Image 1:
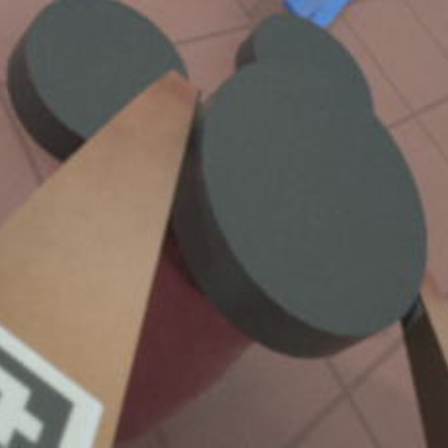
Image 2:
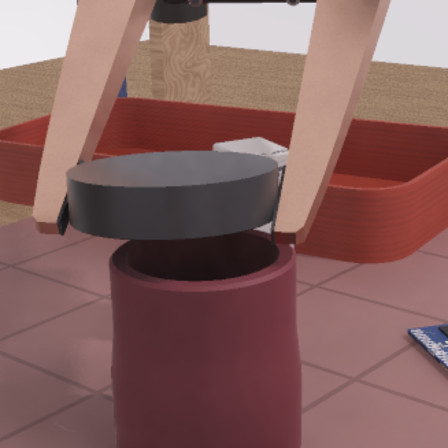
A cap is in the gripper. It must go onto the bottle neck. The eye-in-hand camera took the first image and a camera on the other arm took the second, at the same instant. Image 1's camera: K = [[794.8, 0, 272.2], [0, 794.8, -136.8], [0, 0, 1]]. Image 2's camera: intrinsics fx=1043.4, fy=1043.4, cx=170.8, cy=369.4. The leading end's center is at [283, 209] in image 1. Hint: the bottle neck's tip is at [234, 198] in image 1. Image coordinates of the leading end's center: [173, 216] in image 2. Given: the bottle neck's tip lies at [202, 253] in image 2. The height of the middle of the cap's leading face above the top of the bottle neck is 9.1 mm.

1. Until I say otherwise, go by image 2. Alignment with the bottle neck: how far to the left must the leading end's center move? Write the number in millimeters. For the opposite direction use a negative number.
-7.2

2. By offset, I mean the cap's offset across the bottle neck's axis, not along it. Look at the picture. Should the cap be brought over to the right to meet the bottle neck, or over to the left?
right

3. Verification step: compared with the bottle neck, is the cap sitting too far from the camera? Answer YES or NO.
YES

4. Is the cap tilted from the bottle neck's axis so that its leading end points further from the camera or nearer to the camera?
Nearer

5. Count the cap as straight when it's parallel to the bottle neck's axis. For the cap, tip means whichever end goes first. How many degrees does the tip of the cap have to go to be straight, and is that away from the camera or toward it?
6°, away from the camera
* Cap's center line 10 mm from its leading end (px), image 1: [311, 189]
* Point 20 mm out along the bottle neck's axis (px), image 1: [287, 149]
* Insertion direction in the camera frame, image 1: [-0.57, 0.70, 0.43]
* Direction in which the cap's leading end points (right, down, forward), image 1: [-0.56, 0.65, 0.52]
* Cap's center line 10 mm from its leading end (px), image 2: [172, 179]
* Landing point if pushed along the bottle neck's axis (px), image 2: [175, 248]
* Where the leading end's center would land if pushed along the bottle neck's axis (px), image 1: [259, 231]
